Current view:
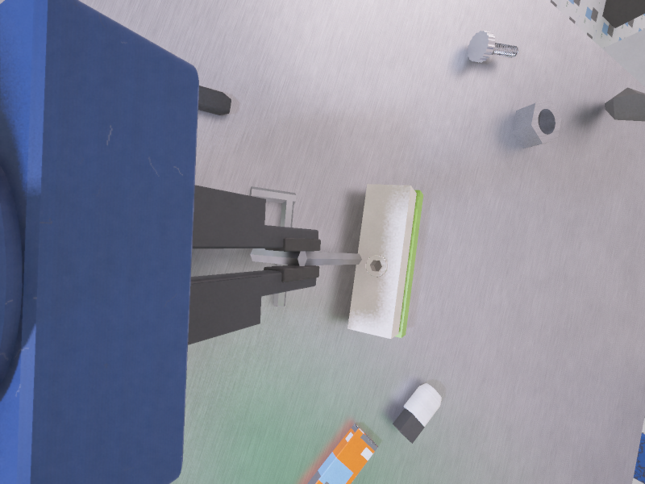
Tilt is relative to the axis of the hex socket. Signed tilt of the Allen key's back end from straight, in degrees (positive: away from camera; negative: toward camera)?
+4.2°
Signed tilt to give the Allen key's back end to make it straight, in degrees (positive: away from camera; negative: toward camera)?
-4.2°
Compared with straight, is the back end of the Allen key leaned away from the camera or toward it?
Away from the camera
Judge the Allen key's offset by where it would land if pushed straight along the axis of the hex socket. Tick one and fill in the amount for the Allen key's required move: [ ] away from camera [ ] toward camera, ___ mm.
Toward camera, 14.6 mm
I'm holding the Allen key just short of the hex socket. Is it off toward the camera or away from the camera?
It's off away from the camera.
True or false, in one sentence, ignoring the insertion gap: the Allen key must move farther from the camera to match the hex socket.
False, it must not move farther from the camera.
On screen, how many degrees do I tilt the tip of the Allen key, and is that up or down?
3.5°, down
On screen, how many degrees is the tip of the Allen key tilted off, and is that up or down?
3.5°, up
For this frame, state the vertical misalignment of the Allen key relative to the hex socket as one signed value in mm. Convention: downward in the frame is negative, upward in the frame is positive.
+2.8 mm
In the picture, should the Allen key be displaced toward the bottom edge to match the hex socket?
Yes
